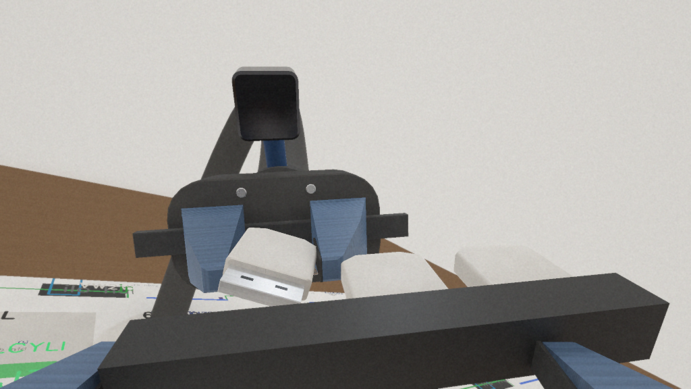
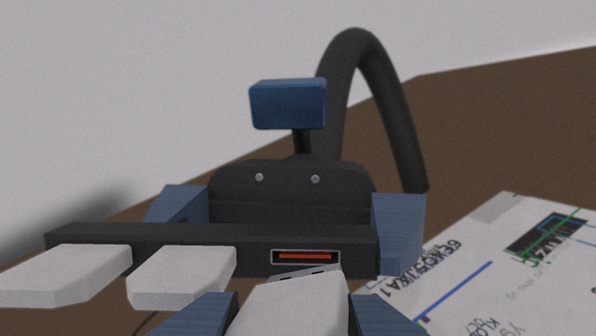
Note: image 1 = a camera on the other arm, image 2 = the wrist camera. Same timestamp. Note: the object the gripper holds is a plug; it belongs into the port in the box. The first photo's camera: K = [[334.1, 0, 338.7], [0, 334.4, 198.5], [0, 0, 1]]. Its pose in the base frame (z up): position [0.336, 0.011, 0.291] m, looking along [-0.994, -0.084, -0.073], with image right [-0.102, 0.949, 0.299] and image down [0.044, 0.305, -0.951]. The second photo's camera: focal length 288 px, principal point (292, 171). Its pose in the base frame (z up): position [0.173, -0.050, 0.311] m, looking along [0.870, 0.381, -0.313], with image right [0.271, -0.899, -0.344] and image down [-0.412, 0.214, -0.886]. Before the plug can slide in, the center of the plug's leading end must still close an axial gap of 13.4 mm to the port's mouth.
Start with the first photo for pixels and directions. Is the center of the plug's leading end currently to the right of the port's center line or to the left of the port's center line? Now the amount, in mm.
0.0 mm
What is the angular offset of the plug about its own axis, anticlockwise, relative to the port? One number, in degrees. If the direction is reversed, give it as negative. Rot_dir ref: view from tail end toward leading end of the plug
17
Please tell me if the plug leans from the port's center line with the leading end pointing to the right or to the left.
Left
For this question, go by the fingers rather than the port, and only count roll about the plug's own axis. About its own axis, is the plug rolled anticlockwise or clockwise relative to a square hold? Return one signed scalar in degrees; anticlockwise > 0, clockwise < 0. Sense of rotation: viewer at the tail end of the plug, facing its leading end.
18
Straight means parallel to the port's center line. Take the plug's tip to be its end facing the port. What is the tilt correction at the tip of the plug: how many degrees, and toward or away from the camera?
2° toward the camera
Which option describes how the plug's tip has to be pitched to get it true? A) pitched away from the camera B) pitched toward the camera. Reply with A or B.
B
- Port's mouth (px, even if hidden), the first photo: (255, 328)
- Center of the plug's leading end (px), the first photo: (259, 297)
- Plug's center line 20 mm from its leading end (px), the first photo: (274, 262)
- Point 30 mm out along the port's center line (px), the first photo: (262, 268)
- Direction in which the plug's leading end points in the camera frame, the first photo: [-0.04, 0.33, -0.94]
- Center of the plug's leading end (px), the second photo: (305, 275)
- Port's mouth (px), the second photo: (305, 257)
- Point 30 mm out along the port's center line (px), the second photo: (306, 306)
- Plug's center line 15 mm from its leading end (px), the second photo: (296, 301)
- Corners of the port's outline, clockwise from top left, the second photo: (272, 250), (338, 251), (338, 263), (272, 262)
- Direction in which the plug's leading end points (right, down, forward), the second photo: [0.22, -0.14, 0.97]
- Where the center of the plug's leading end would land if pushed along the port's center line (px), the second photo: (305, 257)
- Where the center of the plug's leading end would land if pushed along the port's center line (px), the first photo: (255, 328)
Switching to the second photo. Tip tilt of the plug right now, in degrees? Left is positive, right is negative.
-11°
